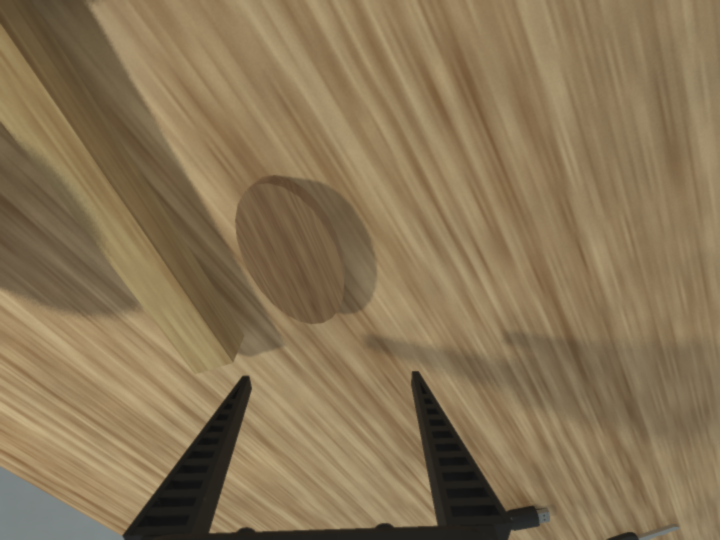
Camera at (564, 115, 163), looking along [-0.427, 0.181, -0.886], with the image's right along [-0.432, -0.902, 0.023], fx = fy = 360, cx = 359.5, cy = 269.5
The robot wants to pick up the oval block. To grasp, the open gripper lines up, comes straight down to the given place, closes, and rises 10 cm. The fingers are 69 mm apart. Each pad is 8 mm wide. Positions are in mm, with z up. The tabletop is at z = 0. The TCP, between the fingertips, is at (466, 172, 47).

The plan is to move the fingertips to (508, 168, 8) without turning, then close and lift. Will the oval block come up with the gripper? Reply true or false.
true

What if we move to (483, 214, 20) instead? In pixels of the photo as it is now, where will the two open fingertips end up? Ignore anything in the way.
(174, 347) and (314, 344)

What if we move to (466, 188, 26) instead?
(235, 359) and (376, 356)

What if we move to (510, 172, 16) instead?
(213, 266) and (365, 262)

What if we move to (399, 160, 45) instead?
(347, 457) and (482, 453)

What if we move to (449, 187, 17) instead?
(259, 371) and (389, 367)

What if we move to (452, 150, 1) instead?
(320, 322) and (445, 319)
